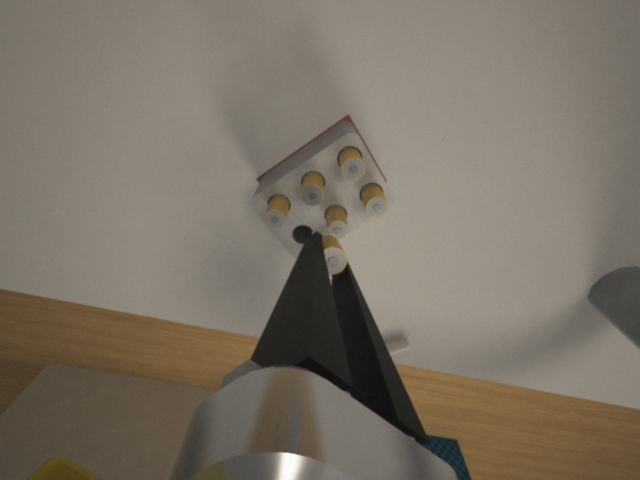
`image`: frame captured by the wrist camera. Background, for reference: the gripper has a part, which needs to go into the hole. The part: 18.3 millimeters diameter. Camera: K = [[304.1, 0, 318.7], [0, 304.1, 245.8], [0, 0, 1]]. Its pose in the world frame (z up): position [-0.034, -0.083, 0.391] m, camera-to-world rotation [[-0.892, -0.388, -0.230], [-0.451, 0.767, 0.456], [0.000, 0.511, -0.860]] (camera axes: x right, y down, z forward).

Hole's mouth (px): (302, 234)
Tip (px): (322, 236)
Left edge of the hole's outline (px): (292, 234)
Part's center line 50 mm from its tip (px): (329, 253)
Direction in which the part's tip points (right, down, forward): [-0.09, -0.27, 0.96]
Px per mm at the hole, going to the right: 1.0
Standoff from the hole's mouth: 35.8 mm
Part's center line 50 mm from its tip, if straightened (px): (323, 271)
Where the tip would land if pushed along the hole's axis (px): (322, 217)
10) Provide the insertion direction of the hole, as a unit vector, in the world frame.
[0.00, 0.00, -1.00]
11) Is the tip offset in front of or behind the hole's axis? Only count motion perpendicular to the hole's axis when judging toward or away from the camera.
In front
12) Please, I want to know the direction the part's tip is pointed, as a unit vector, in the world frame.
[-0.04, 0.27, -0.96]
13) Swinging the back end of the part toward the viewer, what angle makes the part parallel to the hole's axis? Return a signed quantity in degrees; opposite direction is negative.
-15
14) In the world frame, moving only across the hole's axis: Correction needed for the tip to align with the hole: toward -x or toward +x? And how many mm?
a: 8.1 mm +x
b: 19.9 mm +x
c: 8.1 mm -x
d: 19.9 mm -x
a
